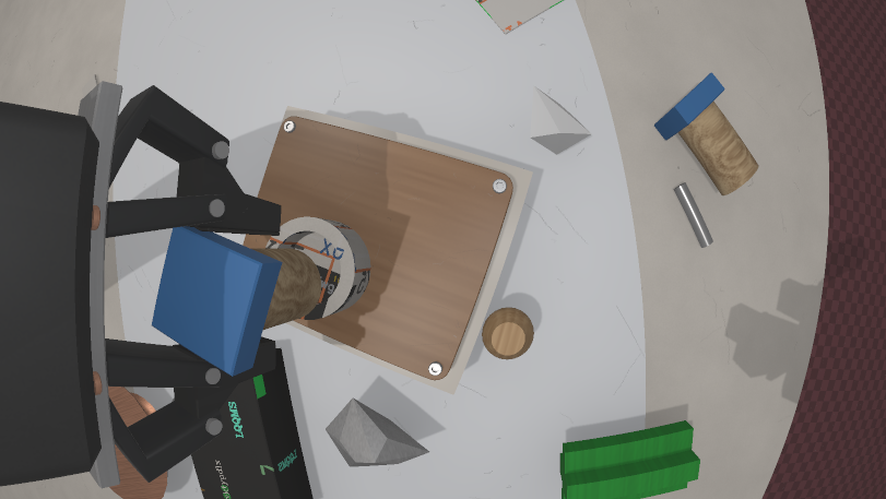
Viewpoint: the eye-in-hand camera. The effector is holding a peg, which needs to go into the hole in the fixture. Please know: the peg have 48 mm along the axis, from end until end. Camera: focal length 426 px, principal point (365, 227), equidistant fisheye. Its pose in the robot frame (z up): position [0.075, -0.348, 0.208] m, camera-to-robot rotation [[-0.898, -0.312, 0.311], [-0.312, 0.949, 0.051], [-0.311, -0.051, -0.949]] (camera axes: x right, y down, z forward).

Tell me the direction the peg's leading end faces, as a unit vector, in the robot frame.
[0.00, -0.01, -1.00]
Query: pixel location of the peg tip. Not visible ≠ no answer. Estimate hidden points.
(288, 284)
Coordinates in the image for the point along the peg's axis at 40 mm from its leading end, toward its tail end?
(219, 295)
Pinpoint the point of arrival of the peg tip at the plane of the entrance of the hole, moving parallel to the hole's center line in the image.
(305, 281)
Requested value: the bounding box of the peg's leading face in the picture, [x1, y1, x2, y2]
[259, 248, 321, 319]
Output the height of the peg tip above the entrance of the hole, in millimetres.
13.2 mm
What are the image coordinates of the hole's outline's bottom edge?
(310, 305)
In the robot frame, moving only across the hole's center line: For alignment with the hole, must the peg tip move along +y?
No
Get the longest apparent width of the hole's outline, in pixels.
75 px
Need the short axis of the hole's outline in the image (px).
67 px
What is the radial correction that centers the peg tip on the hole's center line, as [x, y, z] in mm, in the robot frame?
[1.5, -4.8, 0.0]
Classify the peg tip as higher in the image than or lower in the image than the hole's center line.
Lower
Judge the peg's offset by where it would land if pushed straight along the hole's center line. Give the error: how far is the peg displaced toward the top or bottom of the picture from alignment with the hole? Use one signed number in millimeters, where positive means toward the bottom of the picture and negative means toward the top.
+4.9 mm
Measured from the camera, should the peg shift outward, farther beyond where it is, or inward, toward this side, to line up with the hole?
Inward
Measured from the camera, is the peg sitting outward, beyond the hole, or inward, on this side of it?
Outward
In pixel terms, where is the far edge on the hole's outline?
(273, 272)
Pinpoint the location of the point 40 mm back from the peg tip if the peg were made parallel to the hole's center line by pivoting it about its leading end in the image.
(219, 293)
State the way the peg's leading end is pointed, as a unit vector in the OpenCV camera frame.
[0.31, 0.04, 0.95]
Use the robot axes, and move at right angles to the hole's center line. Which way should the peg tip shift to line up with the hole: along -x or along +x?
+x
